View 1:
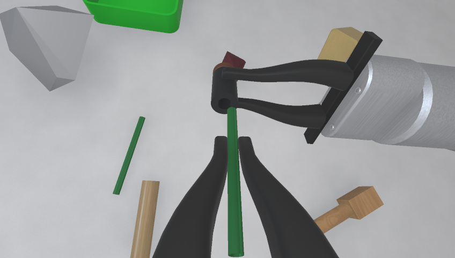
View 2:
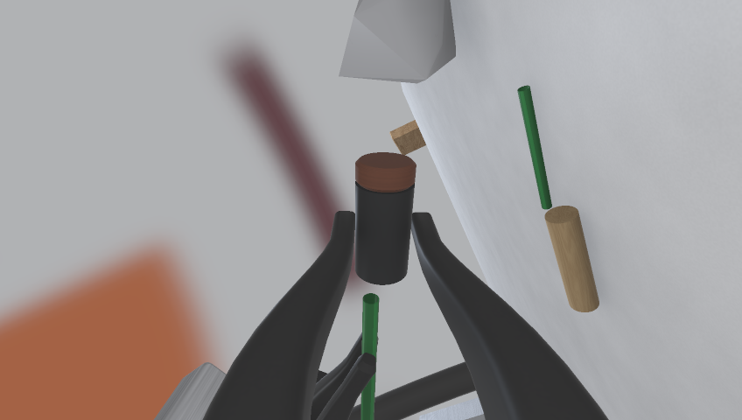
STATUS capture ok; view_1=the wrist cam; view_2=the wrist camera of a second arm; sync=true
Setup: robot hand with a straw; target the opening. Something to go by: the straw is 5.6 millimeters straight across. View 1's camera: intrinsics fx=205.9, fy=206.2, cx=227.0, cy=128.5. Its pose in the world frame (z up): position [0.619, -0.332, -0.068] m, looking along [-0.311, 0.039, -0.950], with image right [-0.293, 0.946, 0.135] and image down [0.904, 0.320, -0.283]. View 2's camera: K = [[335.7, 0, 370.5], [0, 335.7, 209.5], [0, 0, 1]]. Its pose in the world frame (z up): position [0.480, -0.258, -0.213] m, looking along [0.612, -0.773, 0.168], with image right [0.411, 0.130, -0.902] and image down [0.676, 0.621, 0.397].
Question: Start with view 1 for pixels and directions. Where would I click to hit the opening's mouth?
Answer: (224, 103)
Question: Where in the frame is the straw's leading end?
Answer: (231, 110)
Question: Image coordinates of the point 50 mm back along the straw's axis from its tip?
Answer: (234, 187)
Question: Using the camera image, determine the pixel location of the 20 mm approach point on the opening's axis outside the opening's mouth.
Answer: (224, 126)
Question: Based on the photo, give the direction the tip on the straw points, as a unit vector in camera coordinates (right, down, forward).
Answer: [0.00, -0.72, 0.69]
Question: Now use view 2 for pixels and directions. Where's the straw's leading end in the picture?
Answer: (370, 298)
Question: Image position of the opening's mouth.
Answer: (381, 268)
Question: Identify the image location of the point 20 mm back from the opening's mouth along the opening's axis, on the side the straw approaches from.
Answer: (379, 313)
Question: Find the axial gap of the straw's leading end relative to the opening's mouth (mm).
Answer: 9.7 mm
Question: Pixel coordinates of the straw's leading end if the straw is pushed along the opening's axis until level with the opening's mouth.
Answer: (371, 275)
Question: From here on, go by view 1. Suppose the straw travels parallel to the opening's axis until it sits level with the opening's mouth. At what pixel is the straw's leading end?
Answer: (231, 100)
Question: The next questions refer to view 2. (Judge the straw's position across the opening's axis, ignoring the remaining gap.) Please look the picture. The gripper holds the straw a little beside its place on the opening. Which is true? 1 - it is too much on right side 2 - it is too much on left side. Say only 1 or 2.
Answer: 2
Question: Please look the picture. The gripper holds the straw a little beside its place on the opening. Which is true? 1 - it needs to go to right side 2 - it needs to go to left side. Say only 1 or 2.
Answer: 1
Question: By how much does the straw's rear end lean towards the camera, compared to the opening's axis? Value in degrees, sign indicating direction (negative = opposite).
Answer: -0.5
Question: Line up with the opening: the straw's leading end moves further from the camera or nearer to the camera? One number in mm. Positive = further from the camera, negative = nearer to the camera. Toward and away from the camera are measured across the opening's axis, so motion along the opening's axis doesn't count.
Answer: 4.1
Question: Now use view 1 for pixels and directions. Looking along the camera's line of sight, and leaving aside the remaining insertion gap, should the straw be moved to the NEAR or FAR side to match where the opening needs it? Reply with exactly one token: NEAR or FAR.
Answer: FAR
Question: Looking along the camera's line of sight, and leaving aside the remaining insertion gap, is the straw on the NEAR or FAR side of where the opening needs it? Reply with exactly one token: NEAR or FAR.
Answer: NEAR
